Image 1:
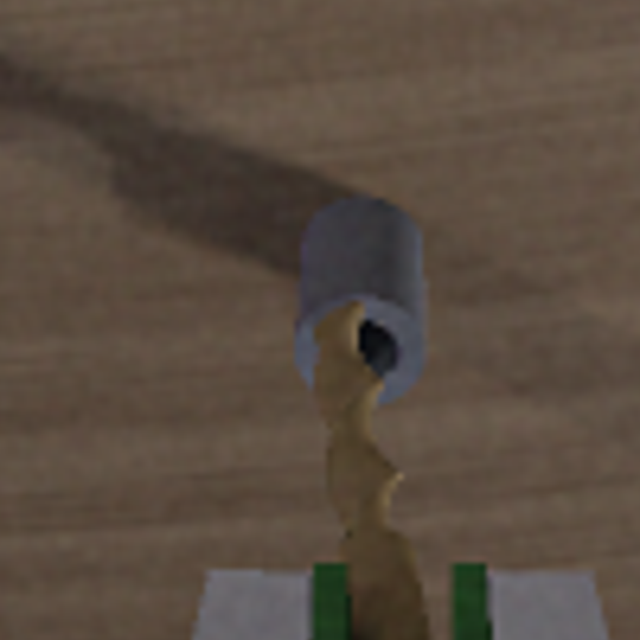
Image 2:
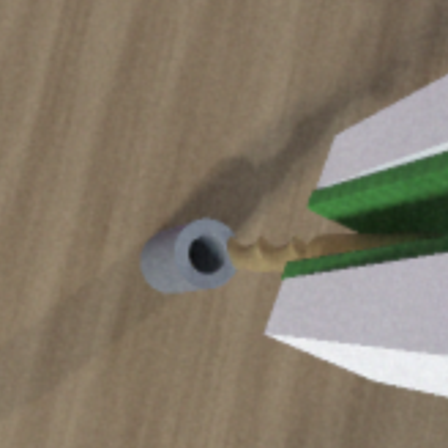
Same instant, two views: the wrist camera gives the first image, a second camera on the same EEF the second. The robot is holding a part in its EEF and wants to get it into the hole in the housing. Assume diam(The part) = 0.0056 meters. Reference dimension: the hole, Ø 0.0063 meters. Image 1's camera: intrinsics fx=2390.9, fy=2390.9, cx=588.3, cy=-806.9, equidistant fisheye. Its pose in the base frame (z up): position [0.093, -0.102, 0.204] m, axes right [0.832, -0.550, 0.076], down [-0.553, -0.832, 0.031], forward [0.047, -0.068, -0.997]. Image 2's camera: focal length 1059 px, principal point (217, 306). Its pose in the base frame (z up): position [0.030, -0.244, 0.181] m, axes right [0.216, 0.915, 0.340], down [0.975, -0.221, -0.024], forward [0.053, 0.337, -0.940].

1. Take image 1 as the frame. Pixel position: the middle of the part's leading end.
(339, 321)
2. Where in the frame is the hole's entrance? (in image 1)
(360, 352)
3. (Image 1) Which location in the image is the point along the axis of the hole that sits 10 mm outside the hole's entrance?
(358, 410)
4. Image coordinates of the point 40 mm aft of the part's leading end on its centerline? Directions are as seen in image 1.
(381, 587)
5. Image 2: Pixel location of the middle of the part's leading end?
(235, 253)
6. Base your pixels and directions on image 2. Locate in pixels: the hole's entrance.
(207, 253)
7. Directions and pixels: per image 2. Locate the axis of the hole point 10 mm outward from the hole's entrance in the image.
(229, 249)
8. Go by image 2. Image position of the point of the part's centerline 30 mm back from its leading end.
(306, 255)
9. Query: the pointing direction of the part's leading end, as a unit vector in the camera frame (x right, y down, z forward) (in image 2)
[-0.30, -0.06, 0.95]
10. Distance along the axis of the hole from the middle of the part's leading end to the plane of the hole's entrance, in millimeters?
1.5 mm
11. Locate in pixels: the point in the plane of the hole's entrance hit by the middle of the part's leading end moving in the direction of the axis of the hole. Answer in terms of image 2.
(232, 253)
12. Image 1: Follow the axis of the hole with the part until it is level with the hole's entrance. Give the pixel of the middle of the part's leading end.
(339, 313)
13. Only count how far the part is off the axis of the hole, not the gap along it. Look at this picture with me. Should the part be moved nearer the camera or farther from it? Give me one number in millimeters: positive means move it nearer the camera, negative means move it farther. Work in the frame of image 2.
+4.2 mm
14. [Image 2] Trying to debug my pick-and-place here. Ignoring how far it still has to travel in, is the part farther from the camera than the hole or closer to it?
Farther
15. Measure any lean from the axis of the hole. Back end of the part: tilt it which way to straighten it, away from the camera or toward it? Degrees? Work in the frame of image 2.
Away from the camera, 3°
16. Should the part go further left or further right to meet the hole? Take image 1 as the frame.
right
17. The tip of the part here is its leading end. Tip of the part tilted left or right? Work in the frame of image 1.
Left
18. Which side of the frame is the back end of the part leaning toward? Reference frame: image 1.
Right
